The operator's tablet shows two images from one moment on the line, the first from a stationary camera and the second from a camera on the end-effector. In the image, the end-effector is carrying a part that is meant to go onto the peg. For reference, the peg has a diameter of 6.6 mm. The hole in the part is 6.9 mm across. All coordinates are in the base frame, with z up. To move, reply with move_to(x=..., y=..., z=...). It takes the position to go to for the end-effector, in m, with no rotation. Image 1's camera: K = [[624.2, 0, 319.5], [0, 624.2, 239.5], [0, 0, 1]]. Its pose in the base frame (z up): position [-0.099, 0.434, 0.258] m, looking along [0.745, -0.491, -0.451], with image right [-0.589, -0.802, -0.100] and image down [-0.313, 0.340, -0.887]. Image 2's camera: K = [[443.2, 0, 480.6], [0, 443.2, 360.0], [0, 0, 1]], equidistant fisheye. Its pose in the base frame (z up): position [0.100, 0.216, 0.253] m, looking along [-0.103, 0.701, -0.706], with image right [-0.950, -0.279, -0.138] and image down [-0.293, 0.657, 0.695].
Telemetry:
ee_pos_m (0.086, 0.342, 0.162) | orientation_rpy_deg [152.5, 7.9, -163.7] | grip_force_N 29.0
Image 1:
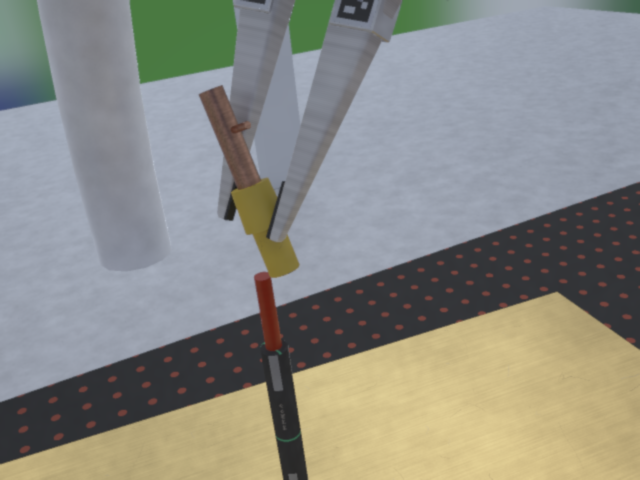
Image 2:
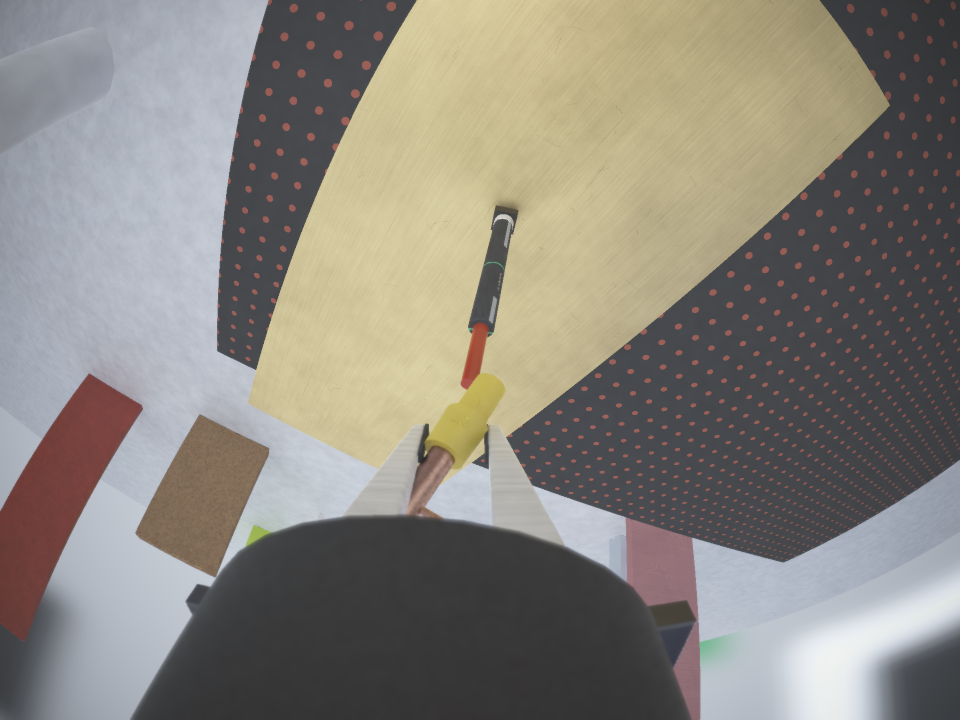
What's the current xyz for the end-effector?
(0.086, 0.342, 0.162)
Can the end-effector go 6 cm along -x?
move_to(x=0.026, y=0.342, z=0.162)
